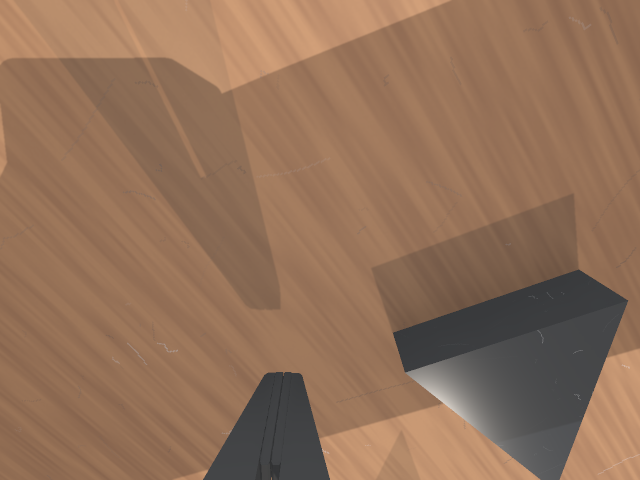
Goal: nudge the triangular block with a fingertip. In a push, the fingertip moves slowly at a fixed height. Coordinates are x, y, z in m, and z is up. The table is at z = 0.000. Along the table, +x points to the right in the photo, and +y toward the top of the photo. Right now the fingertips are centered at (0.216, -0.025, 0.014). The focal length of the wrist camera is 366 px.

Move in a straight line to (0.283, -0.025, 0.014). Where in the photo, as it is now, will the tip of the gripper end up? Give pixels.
(518, 382)

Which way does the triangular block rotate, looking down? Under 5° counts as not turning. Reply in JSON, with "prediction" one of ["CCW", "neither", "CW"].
{"prediction": "CW"}
